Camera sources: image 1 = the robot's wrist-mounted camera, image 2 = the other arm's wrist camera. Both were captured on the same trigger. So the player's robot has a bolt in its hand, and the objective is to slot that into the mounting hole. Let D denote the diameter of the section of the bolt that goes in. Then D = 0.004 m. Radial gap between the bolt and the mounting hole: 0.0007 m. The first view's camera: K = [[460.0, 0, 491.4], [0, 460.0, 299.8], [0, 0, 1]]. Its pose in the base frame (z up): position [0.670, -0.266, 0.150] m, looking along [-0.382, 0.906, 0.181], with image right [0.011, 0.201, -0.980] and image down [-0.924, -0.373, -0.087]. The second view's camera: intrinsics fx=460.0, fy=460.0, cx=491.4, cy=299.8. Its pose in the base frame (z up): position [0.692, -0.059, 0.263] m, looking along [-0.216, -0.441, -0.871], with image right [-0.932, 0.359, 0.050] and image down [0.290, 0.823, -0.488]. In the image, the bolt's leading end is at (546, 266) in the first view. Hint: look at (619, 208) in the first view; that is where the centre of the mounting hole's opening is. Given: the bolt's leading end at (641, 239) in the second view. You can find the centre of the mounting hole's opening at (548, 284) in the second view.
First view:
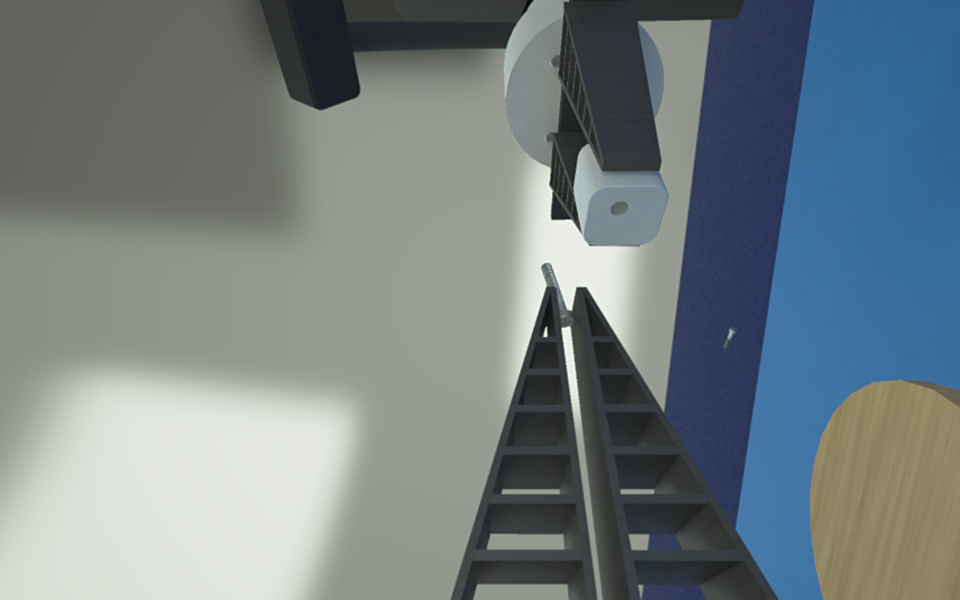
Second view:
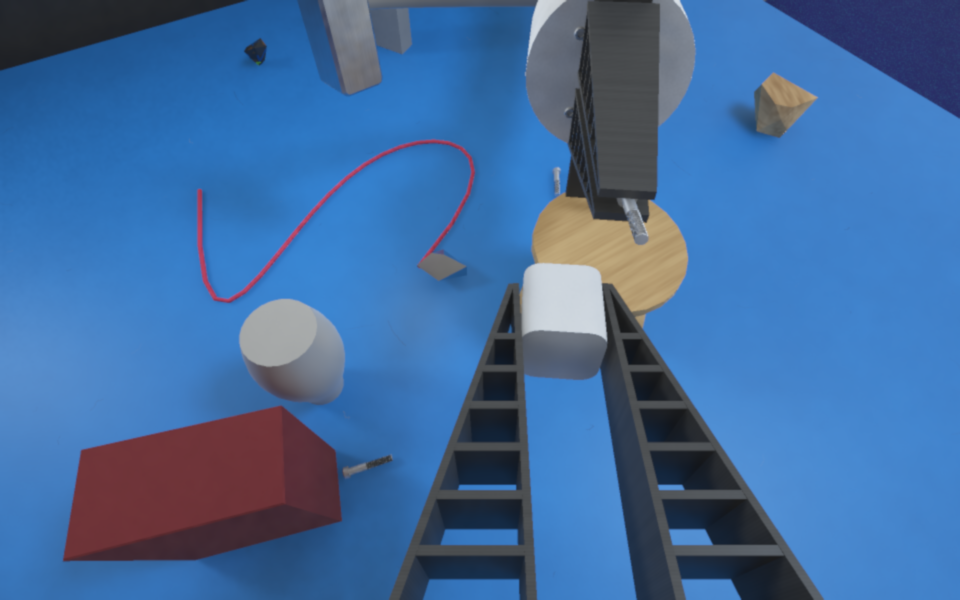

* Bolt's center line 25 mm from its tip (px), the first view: (564, 320)
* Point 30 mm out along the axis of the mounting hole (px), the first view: (640, 278)
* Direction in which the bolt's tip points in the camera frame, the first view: [-0.15, -0.72, 0.68]
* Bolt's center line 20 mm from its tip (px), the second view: (629, 203)
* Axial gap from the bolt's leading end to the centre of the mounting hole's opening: 0.4 mm
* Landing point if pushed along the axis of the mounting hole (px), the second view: (641, 240)
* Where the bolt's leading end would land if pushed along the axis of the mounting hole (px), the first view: (546, 265)

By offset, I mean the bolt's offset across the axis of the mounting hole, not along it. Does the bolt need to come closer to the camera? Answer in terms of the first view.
Yes.

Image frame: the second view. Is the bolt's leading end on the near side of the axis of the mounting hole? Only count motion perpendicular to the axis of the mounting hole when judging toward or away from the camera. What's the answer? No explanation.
Yes

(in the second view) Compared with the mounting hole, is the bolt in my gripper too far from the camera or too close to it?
It's too close to the camera.
